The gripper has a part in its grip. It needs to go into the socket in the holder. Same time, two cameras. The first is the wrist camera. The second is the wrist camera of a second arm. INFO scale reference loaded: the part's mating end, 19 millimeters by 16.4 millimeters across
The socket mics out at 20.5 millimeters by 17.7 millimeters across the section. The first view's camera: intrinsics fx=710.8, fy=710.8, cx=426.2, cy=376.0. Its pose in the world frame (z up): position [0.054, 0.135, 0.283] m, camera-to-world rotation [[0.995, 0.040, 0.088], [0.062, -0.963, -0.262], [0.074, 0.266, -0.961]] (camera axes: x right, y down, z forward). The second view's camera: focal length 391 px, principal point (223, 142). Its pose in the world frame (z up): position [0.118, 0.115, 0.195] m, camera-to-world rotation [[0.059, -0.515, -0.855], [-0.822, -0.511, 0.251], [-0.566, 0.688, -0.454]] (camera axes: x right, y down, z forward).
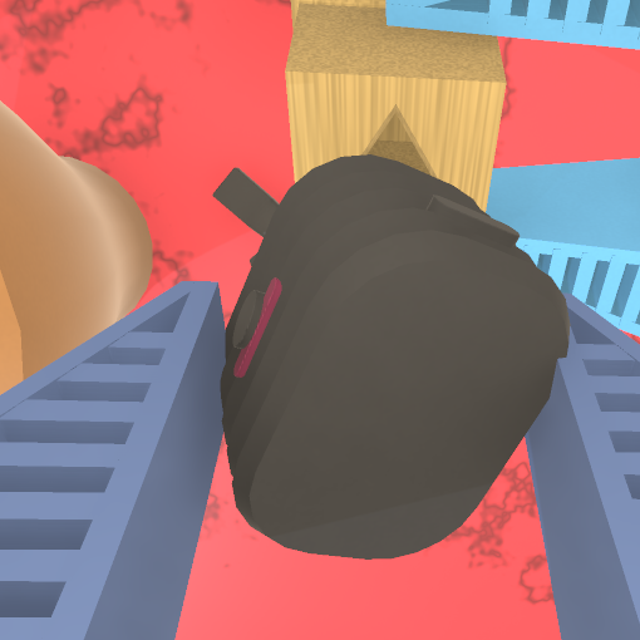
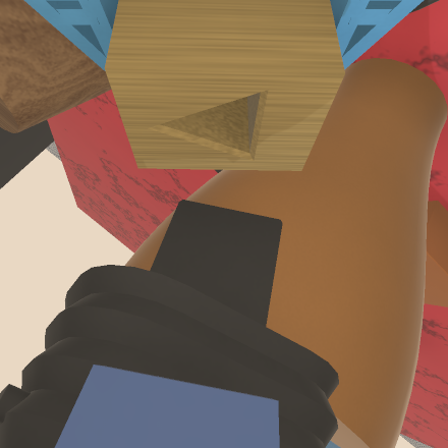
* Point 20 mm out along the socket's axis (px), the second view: (222, 235)
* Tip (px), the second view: (229, 226)
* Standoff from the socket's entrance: 0.015 m
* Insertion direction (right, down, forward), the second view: [0.00, -0.86, 0.52]
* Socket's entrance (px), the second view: (222, 129)
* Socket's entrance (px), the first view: (393, 182)

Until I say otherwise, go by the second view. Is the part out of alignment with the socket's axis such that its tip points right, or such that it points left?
Right

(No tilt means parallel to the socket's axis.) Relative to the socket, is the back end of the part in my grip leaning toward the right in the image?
No
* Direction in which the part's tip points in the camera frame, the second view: [0.24, -0.65, 0.72]
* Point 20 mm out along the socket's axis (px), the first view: (392, 262)

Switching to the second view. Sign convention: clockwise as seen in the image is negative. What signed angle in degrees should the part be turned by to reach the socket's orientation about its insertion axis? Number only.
27.2
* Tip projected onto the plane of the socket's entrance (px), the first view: (326, 188)
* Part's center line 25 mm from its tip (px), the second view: (190, 367)

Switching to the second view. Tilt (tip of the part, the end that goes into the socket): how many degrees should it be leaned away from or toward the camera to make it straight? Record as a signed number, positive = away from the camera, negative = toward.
-17.2°

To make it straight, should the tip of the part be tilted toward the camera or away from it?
The tip should be tilted 17.2° toward the camera.

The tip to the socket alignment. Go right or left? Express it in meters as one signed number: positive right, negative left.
-0.001

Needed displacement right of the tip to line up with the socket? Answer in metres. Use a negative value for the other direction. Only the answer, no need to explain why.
-0.001
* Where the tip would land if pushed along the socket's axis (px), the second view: (229, 158)
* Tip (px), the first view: (320, 245)

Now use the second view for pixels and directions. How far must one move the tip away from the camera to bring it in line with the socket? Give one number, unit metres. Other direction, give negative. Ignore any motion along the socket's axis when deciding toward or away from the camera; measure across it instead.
-0.011

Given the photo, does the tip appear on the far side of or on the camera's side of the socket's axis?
Far side

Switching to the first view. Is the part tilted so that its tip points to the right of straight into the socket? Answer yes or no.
no
